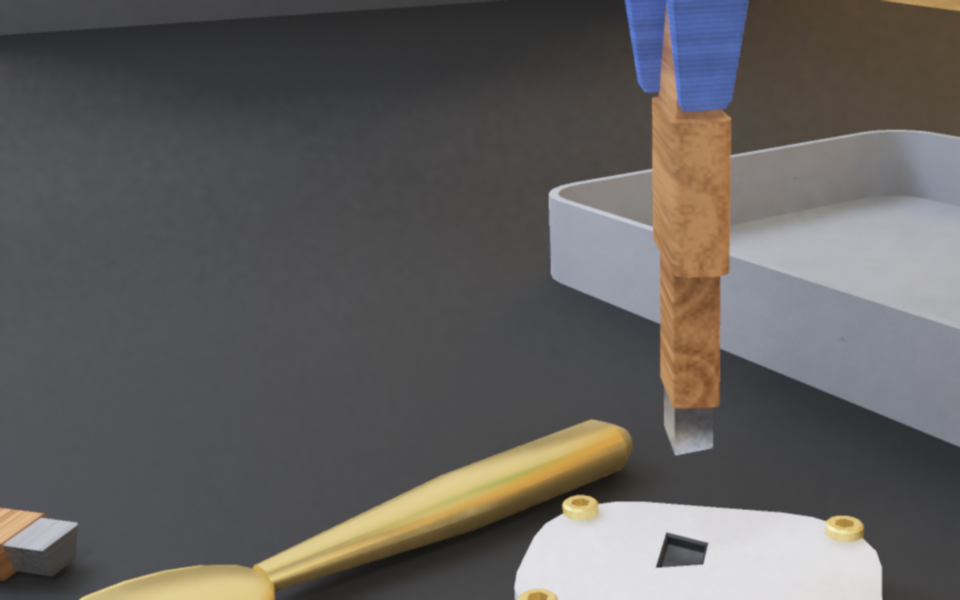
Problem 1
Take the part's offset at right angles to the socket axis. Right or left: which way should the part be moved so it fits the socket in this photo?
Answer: left
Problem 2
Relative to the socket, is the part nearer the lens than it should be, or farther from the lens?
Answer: Nearer
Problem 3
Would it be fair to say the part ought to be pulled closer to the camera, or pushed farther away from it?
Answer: pushed
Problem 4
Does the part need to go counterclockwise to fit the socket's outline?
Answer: No
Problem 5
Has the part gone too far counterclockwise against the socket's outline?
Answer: Yes
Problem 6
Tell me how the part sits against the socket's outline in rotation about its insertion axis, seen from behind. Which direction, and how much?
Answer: Counterclockwise, 16.0 degrees
